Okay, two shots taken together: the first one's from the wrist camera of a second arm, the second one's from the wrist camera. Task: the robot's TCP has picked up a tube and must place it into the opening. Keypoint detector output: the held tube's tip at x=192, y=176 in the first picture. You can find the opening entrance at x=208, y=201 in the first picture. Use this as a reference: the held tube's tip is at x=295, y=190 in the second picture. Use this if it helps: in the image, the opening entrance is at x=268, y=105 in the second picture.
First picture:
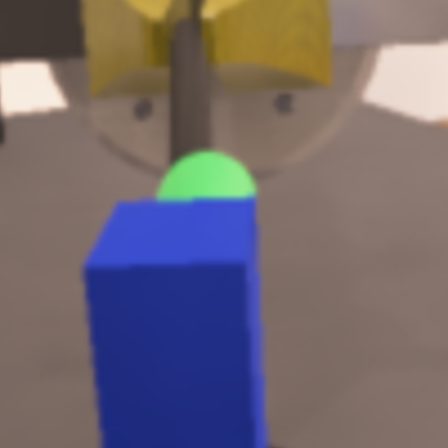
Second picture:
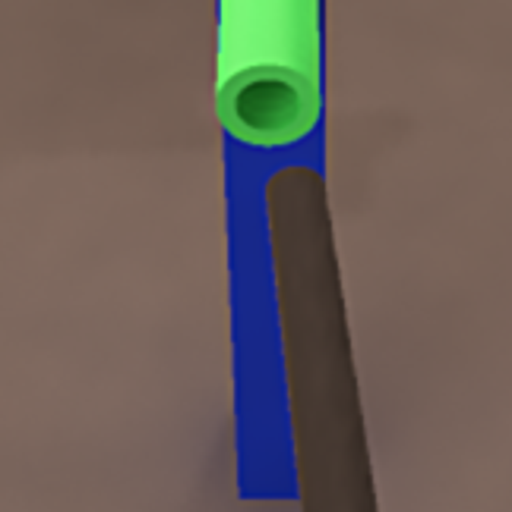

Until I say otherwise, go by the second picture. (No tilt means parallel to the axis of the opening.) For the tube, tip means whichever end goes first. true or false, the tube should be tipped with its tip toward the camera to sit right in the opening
true
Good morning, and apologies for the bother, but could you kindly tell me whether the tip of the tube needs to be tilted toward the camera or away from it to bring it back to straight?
Toward
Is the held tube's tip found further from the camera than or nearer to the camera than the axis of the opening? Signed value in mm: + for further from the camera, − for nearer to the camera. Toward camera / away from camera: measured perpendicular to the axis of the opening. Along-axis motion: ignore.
0.0
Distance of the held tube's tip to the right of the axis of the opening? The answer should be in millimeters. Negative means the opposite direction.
3.0
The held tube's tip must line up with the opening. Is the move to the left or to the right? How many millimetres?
left, 3.0 mm
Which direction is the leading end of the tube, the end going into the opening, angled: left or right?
left
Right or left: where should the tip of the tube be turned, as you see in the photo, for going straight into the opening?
right
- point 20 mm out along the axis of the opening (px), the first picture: x=217, y=165
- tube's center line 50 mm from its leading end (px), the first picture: x=189, y=92
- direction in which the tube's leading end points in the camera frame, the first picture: [0.03, 0.47, -0.88]
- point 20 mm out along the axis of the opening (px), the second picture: x=266, y=229
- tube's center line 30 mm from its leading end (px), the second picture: x=324, y=398
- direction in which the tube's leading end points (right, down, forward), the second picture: [-0.10, -0.44, 0.89]
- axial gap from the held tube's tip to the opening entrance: 14.0 mm
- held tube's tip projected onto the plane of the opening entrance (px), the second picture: x=295, y=105
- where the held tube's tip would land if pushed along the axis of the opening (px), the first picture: x=183, y=202
